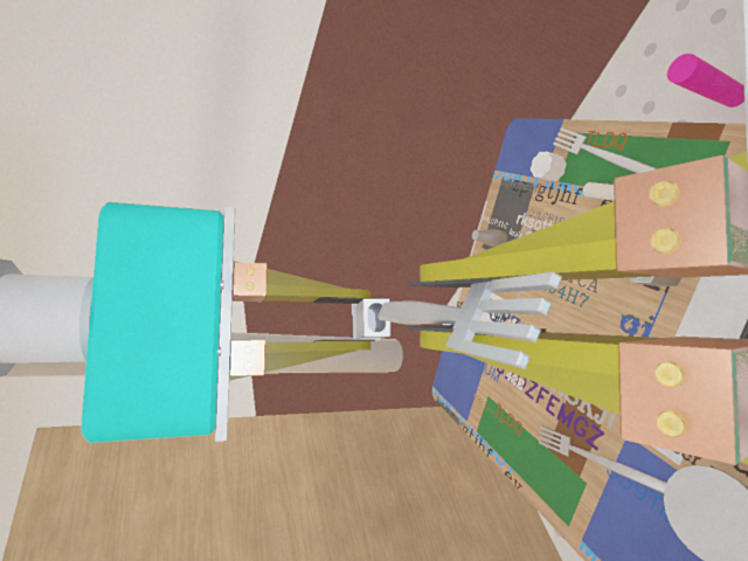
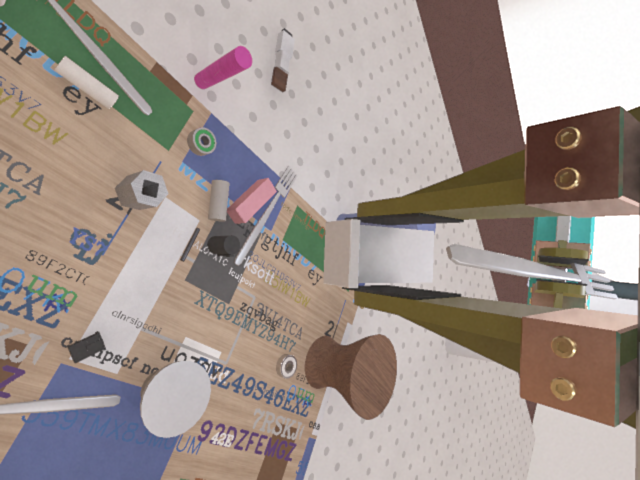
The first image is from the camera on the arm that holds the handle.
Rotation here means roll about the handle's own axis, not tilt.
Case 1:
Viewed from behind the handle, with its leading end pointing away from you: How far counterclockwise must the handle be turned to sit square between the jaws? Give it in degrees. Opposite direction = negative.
24.7

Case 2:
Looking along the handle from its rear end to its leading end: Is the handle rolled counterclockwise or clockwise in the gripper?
Clockwise

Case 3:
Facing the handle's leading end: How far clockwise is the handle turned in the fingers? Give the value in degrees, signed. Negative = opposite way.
-24.7

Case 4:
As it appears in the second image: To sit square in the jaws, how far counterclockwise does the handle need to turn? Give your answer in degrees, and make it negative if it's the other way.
-24.7
